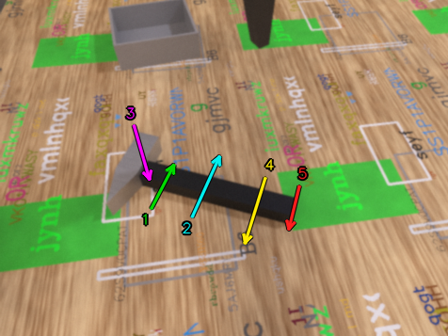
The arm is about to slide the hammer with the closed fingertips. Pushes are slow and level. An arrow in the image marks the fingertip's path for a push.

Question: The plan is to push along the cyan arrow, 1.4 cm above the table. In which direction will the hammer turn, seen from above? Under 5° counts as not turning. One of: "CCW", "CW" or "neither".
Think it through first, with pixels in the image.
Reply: The push goes from [192, 216] to [219, 156].
In the image, it goes mostly up.
The center of mass is at [143, 169].
The push's line passes right of the center of mass.
Pushing up, right of the center of mass, turns it counterclockwise.
Answer: CCW
